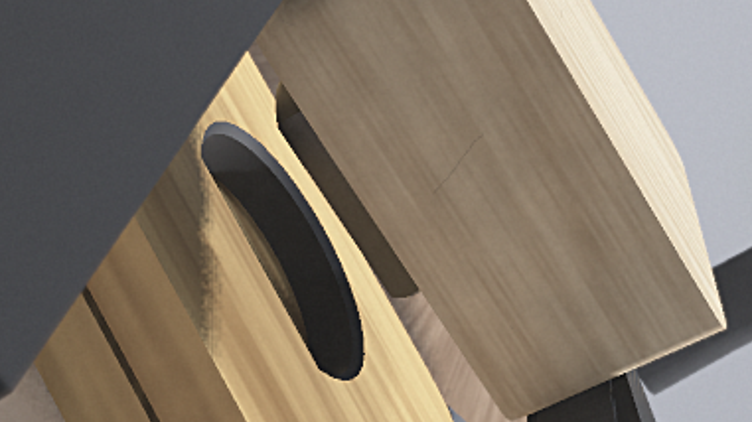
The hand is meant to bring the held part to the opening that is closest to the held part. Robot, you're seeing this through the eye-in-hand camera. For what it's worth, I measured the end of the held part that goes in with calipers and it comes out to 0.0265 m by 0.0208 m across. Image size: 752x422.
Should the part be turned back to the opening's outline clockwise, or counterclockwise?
clockwise

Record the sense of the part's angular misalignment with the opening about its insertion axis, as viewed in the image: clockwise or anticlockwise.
anticlockwise

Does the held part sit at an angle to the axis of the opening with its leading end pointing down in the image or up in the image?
up

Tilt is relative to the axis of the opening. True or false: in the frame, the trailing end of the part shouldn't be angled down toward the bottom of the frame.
True

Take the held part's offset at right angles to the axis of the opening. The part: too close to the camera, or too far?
Too close

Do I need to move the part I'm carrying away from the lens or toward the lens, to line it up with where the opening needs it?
I need to move it away from the lens.

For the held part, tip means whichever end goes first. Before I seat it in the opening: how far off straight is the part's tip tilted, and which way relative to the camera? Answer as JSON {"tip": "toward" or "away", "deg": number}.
{"tip": "away", "deg": 6}

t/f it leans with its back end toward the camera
true
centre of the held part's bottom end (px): (346, 181)
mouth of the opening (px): (286, 246)
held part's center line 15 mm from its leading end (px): (473, 114)
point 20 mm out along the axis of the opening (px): (444, 153)
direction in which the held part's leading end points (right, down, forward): [-0.87, 0.47, 0.15]
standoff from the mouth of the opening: 11.4 mm
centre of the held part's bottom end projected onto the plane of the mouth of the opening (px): (251, 237)
